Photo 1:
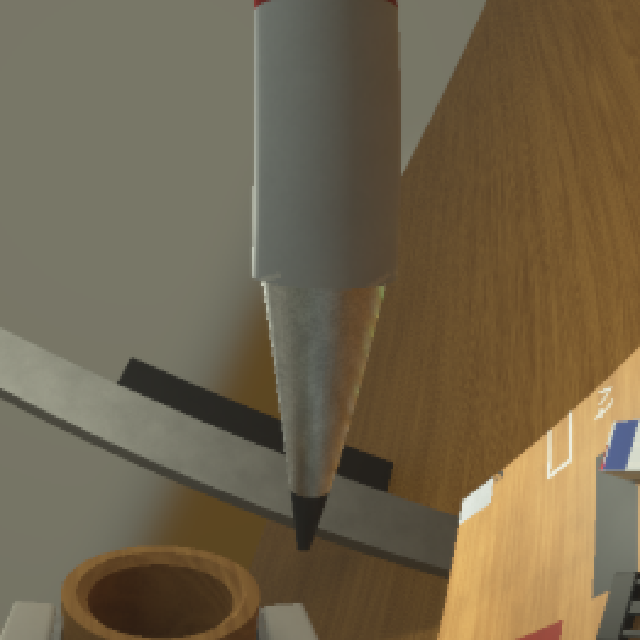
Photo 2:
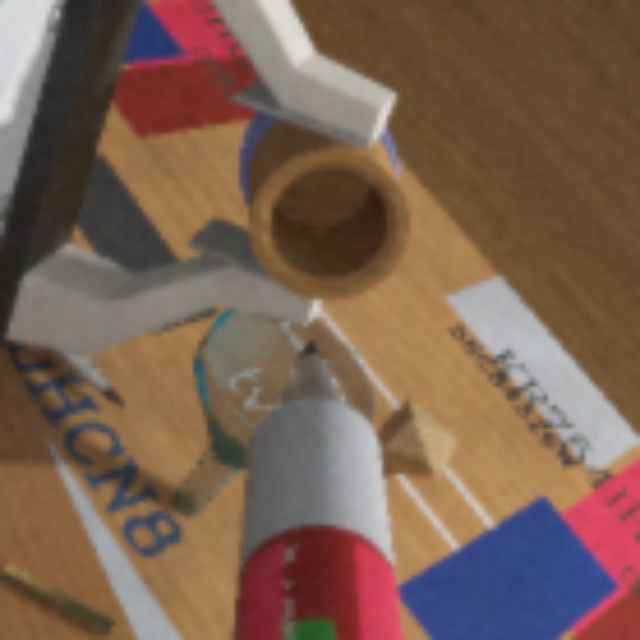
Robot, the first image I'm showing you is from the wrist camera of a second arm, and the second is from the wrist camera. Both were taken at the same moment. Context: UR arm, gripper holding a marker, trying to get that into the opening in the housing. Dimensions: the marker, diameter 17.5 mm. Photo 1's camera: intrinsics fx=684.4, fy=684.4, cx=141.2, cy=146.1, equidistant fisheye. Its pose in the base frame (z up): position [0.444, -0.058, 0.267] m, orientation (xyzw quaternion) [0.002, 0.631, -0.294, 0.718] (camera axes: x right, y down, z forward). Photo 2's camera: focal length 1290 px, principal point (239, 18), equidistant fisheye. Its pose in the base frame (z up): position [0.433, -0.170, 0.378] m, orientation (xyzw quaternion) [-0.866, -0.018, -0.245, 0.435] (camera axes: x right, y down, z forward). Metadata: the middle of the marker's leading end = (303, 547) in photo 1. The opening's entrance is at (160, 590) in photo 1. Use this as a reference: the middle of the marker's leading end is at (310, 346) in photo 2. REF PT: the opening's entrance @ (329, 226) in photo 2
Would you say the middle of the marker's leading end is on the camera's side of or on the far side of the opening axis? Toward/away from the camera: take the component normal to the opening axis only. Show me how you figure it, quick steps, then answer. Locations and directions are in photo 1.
Photo 1: leading end at (303, 547), opening at (160, 590)
Photo 2: leading end at (310, 346), opening at (329, 226)
Let g be the gap along the axis, d the offset away from photo 1's camera, and s the offset to the right in photo 1
s ≈ 18.1 mm
In photo 1 it looks 5.5 mm out along the axis: 0.84 g + 0.54 d - 0.06 s = 5.5
In photo 2 it looks -6.9 mm across the axis (right is positive): 0.78 d - 0.62 s = -6.9
Solving: g = 4.3 mm, d = 5.5 mm
Answer: Far side
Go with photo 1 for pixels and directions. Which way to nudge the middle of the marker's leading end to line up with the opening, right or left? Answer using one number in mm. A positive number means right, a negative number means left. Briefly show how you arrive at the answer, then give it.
Leading end at (303, 547), opening at (160, 590)
Gap along the axis ≈ 4.4 mm
Pushed straight in, it lands at (300, 574)
Its miss has a component of 138.9 px right
Scale that way ≈ 7.69 px/mm
Offset = 138.9 / 7.69 = 18.1 mm
Answer: -18.1
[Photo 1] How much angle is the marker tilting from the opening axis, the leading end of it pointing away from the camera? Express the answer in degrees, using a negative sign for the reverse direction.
3
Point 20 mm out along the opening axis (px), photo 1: (164, 453)
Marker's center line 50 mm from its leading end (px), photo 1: (327, 167)
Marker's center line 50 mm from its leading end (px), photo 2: (314, 506)
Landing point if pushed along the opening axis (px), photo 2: (309, 335)
